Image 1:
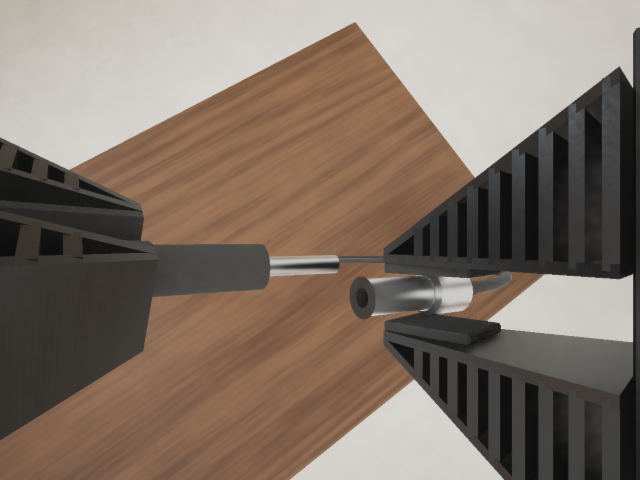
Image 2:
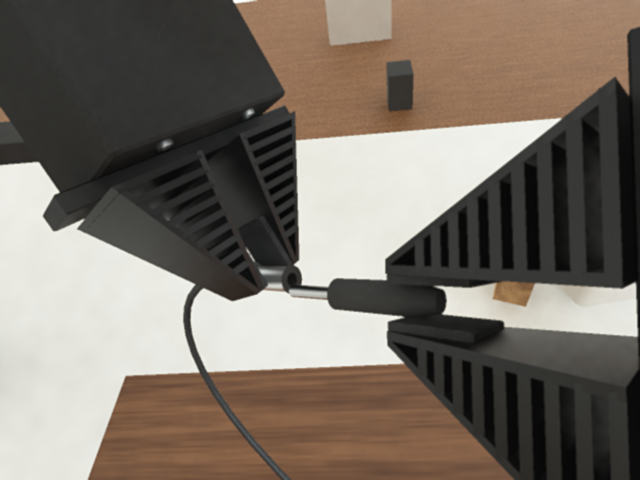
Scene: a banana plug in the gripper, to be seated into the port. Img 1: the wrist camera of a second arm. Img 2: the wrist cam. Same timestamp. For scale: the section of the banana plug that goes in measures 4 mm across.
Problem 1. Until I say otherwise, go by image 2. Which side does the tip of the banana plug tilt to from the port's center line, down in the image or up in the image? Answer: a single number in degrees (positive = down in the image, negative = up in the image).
0

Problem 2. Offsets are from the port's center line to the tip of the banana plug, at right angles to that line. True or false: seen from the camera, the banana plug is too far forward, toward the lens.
True

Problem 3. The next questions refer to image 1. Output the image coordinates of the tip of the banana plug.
(336,264)

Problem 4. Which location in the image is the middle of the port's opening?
(362,297)

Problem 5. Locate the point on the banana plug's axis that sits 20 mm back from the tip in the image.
(251,267)

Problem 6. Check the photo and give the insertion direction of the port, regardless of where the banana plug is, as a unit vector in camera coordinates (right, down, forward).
[0.85, 0.00, 0.52]

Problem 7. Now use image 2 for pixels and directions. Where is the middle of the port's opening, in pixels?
(292,279)

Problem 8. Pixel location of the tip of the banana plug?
(292,290)

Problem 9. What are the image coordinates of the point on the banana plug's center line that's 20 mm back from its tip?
(342,294)

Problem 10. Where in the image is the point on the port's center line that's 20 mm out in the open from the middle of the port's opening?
(337,281)

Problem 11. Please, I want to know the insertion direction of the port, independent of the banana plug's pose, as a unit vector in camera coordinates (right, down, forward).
[-0.75, 0.03, 0.66]

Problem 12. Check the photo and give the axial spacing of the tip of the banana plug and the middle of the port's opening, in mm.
7.9

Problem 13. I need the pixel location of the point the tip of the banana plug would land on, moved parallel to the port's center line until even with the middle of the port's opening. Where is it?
(275,289)

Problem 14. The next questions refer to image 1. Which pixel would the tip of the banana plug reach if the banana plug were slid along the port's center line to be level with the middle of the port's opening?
(365,262)

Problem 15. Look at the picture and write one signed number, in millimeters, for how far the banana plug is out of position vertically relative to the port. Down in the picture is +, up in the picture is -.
-7.9 mm

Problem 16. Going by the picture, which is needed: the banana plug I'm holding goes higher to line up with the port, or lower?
lower
